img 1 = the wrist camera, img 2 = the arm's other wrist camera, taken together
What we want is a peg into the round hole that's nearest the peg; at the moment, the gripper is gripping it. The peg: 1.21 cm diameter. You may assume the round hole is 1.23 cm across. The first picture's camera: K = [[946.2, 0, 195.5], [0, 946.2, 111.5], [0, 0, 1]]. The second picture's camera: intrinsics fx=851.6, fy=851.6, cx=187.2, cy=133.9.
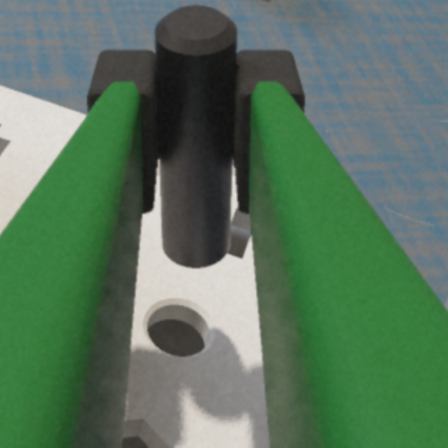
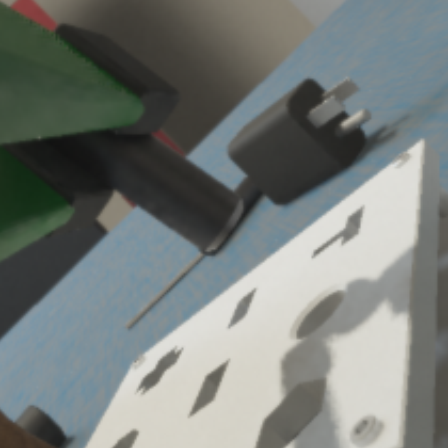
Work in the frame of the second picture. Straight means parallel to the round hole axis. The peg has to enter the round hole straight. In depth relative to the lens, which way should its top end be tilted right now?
Toward the lens

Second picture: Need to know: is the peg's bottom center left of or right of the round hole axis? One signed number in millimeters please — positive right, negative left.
-1

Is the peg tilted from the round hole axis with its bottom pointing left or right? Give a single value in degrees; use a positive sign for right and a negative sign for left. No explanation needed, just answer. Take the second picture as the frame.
+11

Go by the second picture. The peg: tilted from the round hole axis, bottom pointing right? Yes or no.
Yes
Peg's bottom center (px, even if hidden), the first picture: (196, 248)
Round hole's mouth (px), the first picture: (179, 327)
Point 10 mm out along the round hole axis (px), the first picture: (189, 293)
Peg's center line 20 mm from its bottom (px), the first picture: (196, 164)
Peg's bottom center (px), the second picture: (228, 228)
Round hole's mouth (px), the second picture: (317, 311)
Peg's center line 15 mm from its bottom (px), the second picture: (160, 180)
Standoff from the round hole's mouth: 22 mm
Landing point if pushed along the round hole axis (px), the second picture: (313, 315)
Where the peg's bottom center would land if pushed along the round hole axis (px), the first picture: (173, 327)

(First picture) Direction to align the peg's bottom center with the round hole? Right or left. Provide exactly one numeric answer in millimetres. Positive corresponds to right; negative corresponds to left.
+1

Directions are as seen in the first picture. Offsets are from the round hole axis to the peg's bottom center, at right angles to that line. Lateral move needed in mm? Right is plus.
1 mm
